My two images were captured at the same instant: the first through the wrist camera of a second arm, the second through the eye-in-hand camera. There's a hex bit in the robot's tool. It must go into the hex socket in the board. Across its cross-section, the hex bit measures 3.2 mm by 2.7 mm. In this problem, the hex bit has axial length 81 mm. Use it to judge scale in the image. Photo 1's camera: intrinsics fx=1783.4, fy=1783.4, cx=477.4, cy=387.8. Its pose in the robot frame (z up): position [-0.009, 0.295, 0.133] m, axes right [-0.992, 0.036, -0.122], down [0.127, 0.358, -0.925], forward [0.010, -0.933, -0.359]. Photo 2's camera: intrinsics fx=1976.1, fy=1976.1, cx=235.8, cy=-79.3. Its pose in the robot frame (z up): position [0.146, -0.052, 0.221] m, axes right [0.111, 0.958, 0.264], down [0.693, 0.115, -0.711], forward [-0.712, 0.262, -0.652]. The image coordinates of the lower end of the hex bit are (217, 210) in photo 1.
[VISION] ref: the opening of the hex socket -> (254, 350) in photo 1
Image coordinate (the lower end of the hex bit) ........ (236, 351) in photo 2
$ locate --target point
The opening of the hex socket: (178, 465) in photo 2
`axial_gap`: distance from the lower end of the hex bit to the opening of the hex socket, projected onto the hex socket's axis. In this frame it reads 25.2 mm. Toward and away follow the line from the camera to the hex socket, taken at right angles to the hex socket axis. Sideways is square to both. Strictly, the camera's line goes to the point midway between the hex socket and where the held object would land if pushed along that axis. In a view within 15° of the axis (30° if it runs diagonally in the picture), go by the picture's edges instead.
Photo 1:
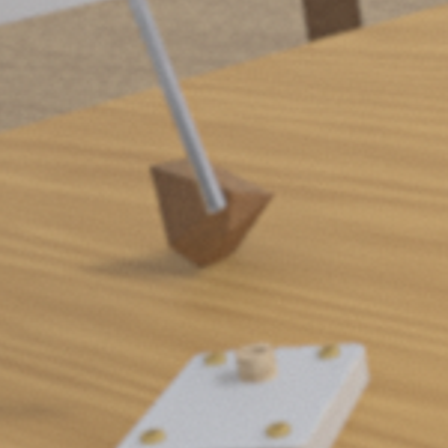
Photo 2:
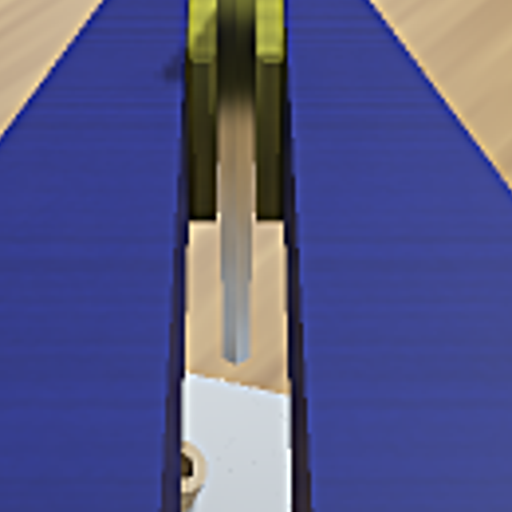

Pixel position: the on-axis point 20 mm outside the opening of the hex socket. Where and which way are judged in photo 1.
(234, 239)
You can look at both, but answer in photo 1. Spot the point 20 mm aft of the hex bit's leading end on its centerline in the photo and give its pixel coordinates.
(173, 97)
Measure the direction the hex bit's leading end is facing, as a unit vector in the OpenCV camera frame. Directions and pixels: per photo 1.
[0.35, 0.93, 0.07]
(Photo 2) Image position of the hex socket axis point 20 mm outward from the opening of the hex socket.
(224, 363)
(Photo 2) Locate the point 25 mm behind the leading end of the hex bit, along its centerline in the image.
(236, 255)
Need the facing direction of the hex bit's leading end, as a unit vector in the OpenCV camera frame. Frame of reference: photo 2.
[0.00, 0.53, 0.85]
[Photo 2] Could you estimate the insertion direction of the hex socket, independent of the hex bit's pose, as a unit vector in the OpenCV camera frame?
[-0.26, 0.71, 0.65]
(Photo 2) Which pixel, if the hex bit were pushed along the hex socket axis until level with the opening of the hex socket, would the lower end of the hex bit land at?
(175, 481)
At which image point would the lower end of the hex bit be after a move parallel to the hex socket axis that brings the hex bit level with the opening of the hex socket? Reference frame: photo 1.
(242, 351)
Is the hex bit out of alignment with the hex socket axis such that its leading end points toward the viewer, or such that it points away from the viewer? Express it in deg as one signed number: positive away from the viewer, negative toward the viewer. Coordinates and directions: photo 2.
20
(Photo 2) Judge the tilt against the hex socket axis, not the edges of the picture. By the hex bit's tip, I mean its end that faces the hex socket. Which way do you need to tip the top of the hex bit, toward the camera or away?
away
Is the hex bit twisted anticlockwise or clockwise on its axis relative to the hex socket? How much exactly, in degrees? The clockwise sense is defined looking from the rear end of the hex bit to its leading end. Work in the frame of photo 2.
Hard to tell from this view: somewhere between 6° clockwise and 33° anticlockwise. I'd look again from closer, or from another side.
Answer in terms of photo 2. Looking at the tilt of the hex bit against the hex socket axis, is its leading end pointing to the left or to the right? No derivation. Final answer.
right
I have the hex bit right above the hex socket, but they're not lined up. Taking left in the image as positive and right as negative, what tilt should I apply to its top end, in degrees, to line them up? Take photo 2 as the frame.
-8°
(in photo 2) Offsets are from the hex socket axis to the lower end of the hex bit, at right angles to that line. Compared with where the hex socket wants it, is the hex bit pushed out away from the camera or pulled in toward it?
Pulled in
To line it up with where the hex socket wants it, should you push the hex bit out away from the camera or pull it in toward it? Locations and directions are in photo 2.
Push out
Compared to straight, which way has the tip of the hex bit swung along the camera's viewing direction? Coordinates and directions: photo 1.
Toward the camera
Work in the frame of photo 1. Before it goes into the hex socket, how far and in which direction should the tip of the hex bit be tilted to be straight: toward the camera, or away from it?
19° away from the camera
